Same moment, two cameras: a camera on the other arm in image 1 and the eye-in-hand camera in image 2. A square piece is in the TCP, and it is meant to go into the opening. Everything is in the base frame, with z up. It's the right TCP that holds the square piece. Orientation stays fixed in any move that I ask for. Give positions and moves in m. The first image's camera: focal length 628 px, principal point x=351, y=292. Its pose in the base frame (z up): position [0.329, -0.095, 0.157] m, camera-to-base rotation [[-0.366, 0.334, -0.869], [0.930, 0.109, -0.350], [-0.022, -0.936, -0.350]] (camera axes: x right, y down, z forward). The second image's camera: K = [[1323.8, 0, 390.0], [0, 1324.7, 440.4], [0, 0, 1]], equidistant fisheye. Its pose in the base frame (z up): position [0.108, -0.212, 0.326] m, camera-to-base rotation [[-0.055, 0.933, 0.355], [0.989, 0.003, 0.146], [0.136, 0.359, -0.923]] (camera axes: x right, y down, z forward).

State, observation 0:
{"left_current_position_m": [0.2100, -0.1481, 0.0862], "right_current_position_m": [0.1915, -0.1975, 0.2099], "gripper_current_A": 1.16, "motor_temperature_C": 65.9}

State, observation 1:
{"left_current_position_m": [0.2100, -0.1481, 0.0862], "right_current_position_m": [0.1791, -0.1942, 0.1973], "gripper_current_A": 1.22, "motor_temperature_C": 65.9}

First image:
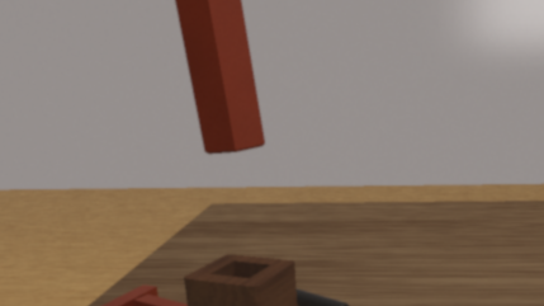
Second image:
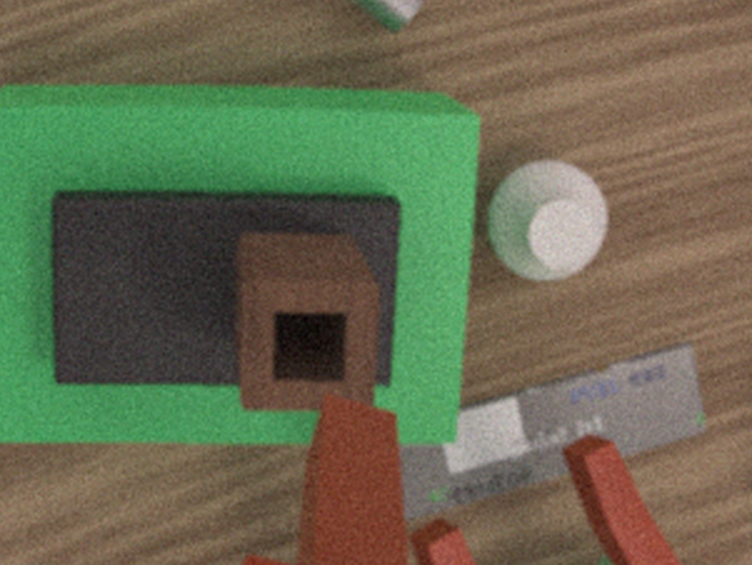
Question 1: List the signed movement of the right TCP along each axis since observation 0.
[-0.0124, 0.0033, -0.0126]
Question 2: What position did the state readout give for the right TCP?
[0.1791, -0.1942, 0.1973]
